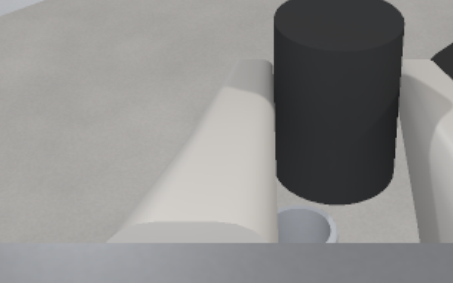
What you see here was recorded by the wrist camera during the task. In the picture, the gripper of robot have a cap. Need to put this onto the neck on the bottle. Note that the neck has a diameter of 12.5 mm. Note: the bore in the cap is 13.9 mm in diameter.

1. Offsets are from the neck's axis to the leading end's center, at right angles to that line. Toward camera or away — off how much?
4.6 mm away from the camera.
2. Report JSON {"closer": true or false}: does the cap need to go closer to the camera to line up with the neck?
{"closer": true}
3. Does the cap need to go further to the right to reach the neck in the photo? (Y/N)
N
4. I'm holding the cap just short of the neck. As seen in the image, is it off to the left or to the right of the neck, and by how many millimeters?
To the right, 6.0 mm
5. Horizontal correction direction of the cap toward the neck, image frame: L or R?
L
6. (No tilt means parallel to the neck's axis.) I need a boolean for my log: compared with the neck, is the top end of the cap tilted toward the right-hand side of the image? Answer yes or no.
yes
